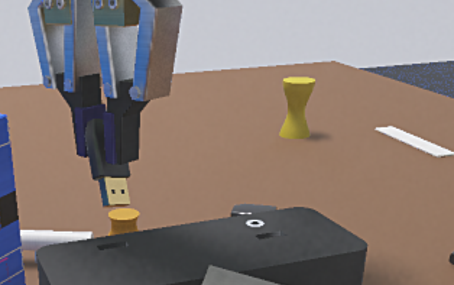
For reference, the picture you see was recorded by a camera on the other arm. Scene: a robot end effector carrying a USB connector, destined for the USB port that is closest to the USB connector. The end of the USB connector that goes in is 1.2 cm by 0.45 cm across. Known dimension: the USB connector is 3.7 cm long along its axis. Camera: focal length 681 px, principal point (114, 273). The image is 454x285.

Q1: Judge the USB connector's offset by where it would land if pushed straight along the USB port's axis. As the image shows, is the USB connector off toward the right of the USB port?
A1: Yes
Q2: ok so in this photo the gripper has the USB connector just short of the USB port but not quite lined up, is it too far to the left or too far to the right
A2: too far to the right
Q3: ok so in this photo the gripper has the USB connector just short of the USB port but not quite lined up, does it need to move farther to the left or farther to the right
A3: farther to the left
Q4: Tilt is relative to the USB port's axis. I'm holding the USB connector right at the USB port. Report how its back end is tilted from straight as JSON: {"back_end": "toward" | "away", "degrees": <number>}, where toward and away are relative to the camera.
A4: {"back_end": "away", "degrees": 31}
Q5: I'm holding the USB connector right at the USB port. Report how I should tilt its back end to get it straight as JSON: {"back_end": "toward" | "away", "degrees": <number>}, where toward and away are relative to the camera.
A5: {"back_end": "toward", "degrees": 31}
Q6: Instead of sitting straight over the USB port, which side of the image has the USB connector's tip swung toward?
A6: Right
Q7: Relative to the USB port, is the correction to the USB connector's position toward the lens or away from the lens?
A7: Toward the lens
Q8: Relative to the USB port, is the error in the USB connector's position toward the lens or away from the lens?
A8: Away from the lens
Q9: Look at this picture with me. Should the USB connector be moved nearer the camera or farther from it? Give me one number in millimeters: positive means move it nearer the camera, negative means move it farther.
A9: +13 mm
